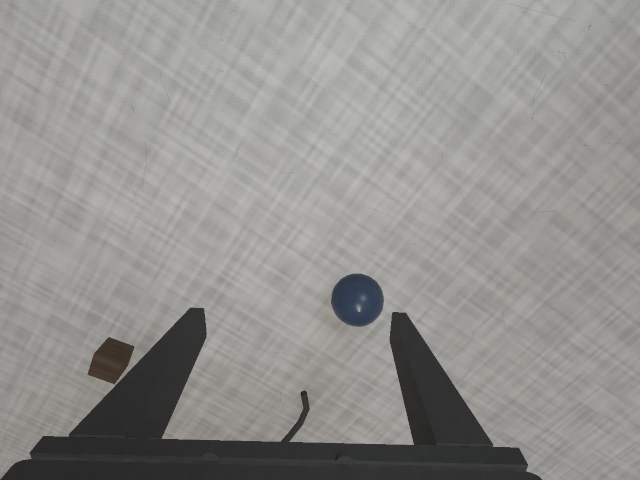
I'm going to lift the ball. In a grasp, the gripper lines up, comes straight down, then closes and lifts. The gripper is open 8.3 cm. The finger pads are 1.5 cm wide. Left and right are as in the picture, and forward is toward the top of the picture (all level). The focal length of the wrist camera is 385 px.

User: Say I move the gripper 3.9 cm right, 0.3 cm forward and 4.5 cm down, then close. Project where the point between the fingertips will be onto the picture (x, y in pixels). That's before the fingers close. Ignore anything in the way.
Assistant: [374, 273]

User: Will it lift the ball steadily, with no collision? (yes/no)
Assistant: no

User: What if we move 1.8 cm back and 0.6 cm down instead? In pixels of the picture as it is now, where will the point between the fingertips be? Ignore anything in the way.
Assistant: [299, 347]

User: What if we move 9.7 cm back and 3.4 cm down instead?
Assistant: [304, 426]

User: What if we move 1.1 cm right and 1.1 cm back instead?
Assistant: [323, 343]

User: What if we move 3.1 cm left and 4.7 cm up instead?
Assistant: [196, 402]

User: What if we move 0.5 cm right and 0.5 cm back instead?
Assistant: [308, 332]

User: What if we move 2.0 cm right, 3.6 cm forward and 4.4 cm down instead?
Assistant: [341, 216]

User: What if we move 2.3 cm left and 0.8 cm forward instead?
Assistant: [244, 307]
